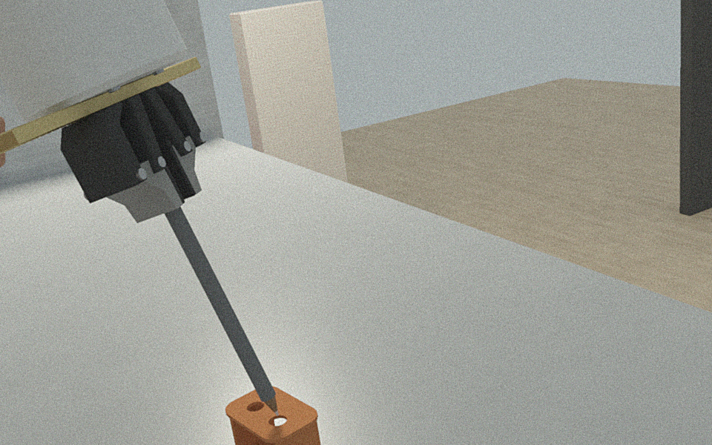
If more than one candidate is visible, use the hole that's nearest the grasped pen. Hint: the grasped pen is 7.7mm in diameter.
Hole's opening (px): (277, 420)

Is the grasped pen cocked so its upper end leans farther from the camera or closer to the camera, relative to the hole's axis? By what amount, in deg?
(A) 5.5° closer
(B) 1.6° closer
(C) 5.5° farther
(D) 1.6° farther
C
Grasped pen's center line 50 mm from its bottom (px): (231, 325)
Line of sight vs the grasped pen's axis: 65.0°
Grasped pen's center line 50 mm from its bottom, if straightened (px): (259, 319)
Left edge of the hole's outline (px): (268, 422)
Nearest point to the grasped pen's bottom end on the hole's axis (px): (277, 418)
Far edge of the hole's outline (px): (276, 415)

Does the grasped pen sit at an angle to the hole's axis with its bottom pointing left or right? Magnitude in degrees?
Right, 15.0°

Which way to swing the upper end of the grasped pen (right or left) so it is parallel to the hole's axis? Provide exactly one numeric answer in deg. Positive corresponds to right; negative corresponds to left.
15.0
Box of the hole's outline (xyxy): [268, 415, 286, 425]

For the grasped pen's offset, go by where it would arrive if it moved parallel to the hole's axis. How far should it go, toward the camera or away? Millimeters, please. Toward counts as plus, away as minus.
+2.6 mm
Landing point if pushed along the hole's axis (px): (278, 417)
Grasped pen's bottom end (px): (277, 415)
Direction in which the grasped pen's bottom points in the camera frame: [0.39, 0.88, 0.25]
